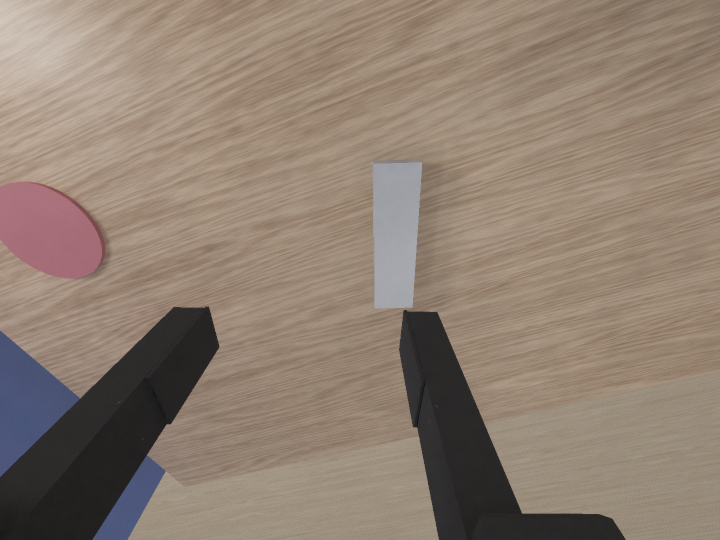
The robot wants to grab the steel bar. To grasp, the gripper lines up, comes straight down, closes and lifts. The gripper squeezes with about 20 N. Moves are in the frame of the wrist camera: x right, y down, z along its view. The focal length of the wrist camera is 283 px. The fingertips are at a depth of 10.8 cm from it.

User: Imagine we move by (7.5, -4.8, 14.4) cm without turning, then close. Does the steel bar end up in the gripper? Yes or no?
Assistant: No

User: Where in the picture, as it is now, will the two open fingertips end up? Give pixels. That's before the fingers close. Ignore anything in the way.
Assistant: (382, 240) and (461, 242)

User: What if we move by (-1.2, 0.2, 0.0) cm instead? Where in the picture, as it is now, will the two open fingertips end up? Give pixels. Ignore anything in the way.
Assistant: (183, 331) and (370, 334)

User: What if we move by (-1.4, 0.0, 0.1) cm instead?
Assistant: (181, 326) and (365, 329)
